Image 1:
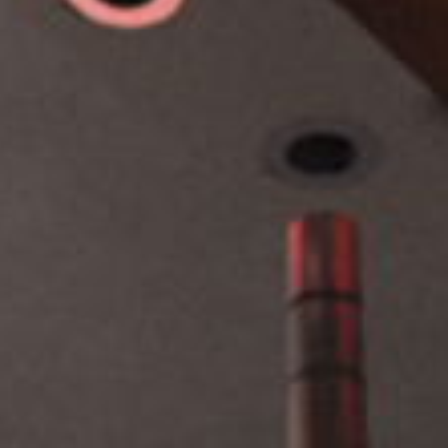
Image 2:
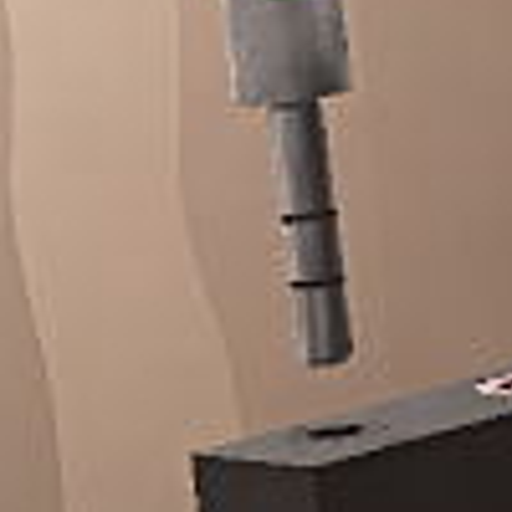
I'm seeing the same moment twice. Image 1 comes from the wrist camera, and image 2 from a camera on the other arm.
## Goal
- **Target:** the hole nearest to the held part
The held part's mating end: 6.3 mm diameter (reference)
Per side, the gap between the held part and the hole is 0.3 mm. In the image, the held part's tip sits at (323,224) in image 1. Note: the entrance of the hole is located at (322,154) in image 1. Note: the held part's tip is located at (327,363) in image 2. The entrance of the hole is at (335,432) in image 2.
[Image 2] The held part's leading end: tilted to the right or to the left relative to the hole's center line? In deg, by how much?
0°
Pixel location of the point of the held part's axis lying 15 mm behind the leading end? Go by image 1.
(326,366)
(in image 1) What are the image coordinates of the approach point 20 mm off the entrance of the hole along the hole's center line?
(325,335)
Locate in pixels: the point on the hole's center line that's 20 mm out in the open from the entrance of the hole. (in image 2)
(315,259)
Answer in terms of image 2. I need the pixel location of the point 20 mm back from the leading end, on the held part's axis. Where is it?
(305,187)
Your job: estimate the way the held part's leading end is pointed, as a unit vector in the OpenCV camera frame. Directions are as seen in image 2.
[0.15, 0.95, 0.27]
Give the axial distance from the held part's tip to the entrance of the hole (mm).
8.1
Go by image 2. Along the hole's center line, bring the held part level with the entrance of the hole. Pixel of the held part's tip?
(335,432)
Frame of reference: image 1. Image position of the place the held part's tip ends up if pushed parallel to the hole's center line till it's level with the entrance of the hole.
(322,154)
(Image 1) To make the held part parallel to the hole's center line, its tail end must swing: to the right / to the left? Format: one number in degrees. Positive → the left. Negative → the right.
0
